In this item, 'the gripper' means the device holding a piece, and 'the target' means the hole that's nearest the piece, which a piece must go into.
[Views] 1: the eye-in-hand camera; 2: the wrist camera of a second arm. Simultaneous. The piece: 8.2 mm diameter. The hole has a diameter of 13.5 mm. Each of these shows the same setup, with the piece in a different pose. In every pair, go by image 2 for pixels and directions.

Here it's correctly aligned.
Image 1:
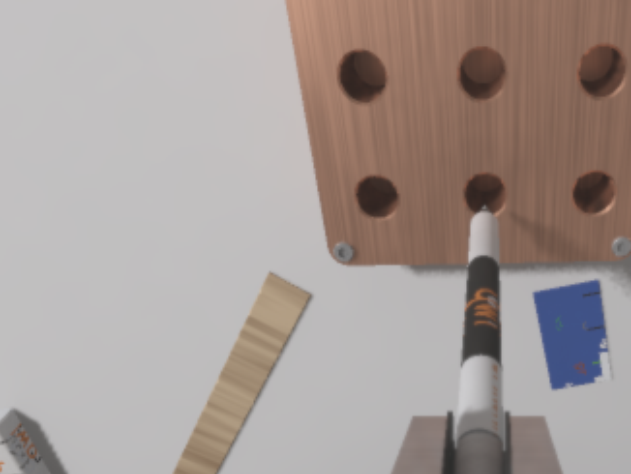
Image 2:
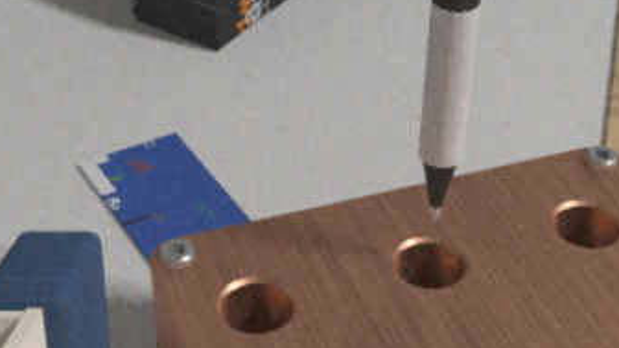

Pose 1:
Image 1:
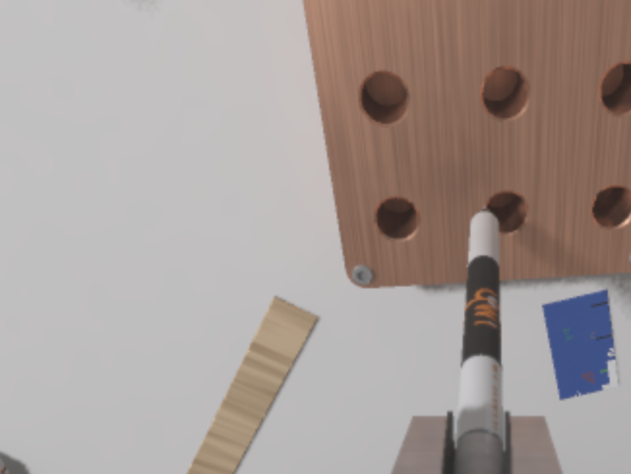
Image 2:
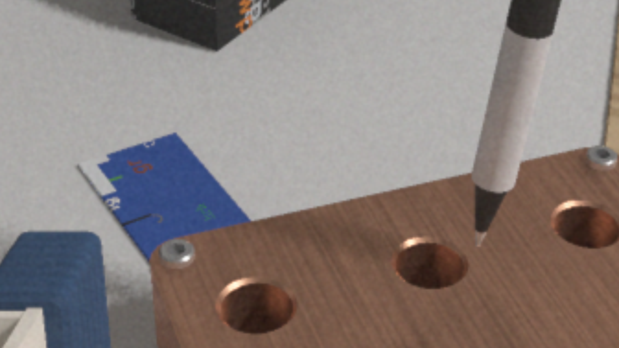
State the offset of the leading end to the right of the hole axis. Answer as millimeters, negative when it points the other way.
9

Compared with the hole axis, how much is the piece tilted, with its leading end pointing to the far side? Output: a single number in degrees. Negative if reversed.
-3

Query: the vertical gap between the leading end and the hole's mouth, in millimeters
6 mm

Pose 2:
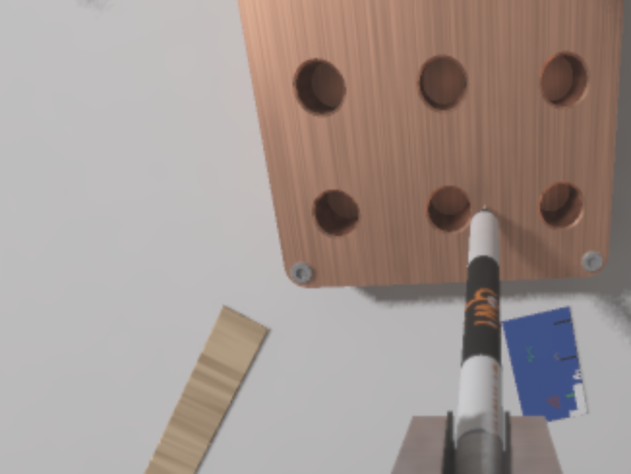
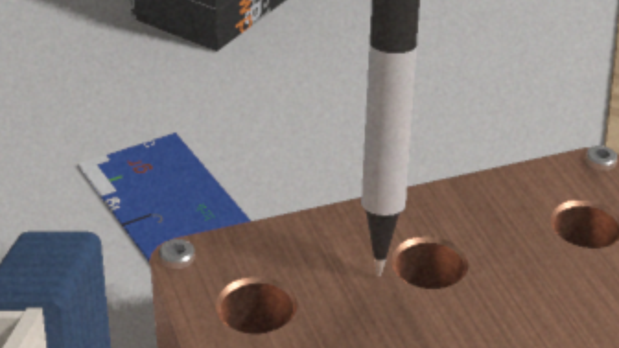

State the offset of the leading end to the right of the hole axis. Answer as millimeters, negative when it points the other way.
-10

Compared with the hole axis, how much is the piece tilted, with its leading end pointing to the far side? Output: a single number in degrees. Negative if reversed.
-8

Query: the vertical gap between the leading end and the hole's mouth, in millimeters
1 mm

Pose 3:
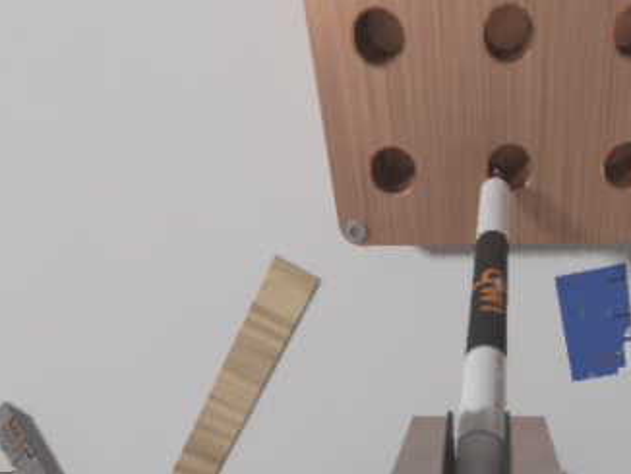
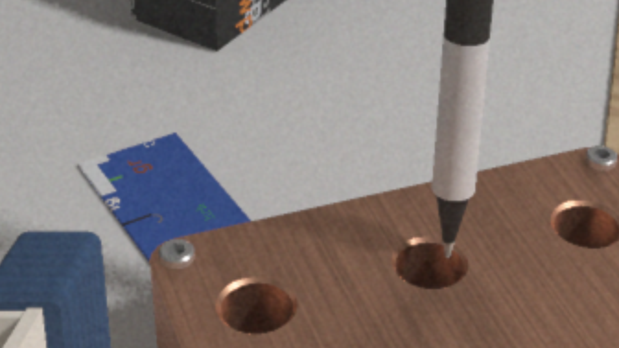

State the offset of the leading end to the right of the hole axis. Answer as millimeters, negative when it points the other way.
3

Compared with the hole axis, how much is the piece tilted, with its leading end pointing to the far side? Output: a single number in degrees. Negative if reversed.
-5

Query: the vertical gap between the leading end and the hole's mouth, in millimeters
0 mm

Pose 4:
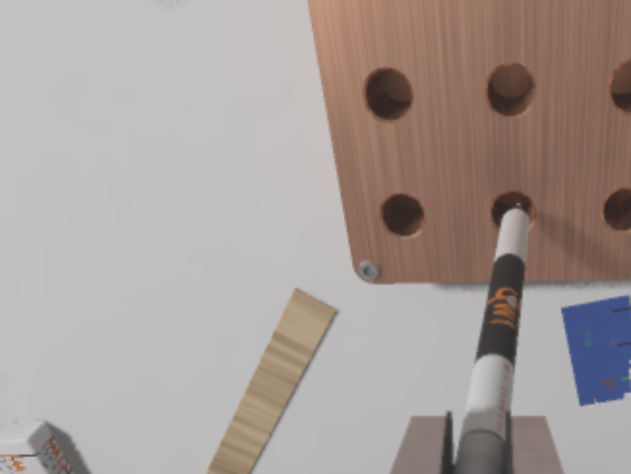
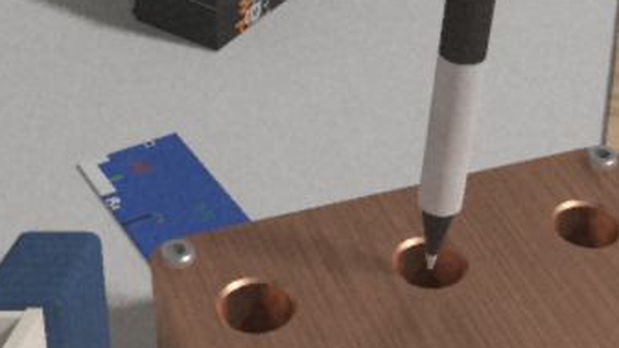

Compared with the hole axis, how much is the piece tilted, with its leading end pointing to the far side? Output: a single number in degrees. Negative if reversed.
-1

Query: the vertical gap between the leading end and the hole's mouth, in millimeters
3 mm
